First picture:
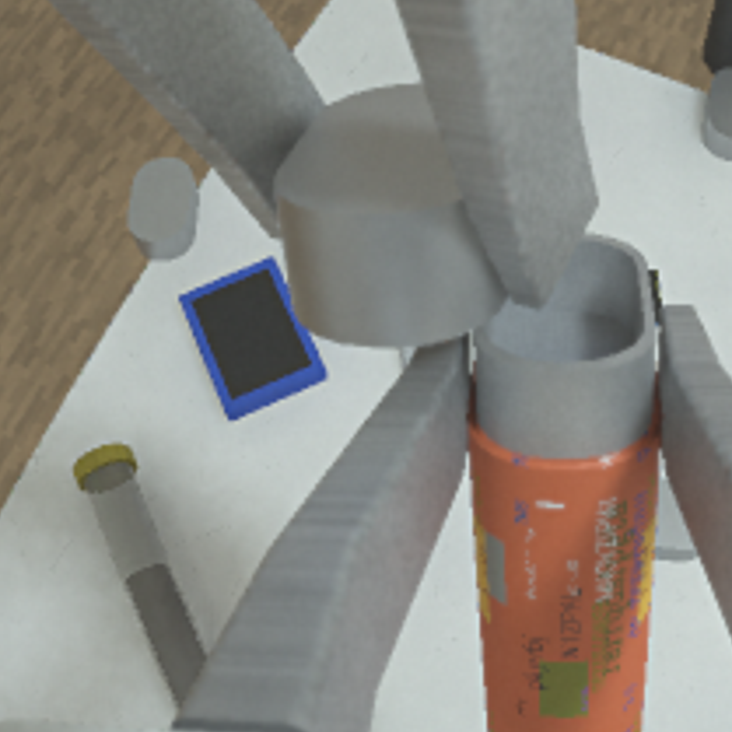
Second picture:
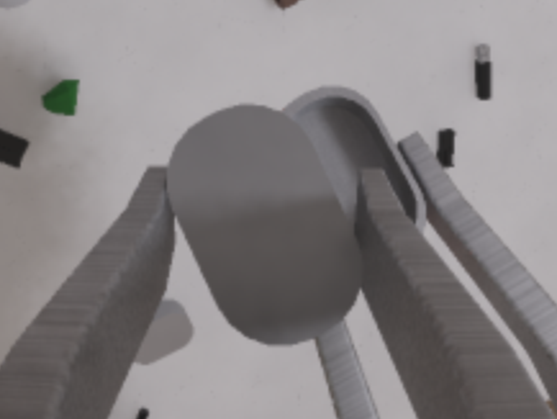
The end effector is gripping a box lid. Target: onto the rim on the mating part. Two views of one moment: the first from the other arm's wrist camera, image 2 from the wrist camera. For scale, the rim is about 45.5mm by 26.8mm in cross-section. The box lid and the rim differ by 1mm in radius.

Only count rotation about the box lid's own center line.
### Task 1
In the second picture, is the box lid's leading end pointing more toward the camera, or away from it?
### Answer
away
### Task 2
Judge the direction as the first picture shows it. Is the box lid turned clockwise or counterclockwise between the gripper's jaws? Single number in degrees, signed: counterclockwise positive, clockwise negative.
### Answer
25
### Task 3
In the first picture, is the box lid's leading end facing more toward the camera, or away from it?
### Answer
away
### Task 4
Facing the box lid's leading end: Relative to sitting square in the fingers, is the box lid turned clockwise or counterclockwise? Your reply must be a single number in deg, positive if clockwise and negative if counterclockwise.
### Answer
25
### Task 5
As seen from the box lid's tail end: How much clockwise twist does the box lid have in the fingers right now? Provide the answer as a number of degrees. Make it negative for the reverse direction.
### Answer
-25
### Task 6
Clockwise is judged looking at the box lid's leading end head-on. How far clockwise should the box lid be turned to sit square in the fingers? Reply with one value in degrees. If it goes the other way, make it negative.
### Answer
-25
